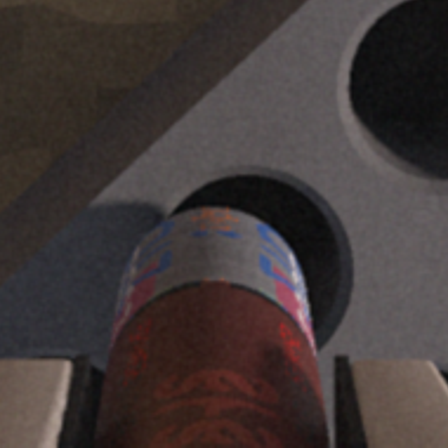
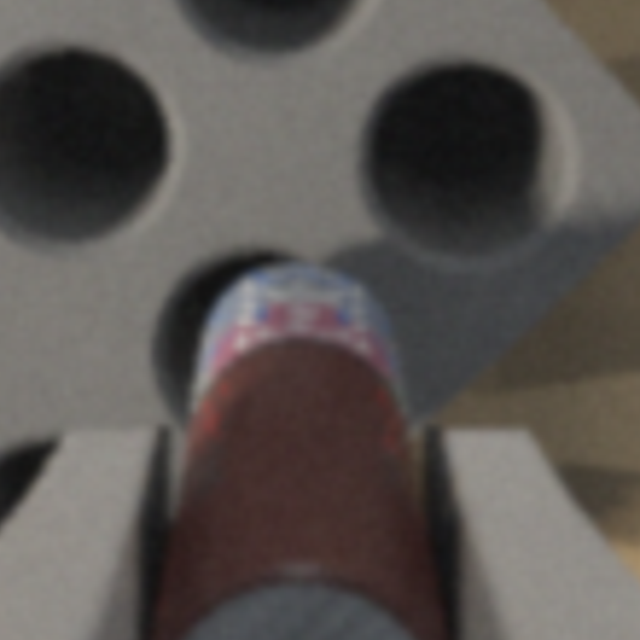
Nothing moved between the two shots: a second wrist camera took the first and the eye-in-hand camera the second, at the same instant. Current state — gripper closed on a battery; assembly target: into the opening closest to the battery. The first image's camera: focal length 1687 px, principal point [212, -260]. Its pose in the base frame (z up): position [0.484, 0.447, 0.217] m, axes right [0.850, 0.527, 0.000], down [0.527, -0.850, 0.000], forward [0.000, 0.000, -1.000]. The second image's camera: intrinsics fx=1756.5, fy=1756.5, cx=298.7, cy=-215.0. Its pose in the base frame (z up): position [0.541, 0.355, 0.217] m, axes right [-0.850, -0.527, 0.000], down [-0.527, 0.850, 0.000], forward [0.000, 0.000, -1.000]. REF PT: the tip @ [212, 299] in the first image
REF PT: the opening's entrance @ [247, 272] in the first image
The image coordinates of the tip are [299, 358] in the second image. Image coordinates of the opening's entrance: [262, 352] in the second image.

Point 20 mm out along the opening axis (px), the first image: [251, 342]
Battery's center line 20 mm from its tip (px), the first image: [212, 376]
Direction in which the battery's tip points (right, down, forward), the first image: [0.00, 0.00, 1.00]
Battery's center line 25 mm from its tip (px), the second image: [299, 460]
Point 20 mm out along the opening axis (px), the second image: [258, 428]
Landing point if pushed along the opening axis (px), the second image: [299, 341]
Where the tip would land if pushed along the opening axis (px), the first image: [212, 282]

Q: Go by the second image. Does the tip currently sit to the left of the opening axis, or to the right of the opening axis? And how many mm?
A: 3.5 mm right

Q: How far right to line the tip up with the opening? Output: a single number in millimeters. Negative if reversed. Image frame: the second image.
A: -3.5

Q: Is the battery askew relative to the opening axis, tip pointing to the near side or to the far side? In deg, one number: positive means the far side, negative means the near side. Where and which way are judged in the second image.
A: 0

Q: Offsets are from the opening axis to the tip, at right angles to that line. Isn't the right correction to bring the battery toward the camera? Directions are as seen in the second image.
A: No

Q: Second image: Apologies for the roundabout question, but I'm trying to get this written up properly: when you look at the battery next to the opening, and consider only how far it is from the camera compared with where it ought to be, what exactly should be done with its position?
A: Move it farther from the camera

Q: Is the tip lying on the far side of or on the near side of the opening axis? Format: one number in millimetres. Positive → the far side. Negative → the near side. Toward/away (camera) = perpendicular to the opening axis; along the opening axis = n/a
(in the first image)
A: 1.0

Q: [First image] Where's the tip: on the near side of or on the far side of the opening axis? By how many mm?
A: 1.0 mm to the far side
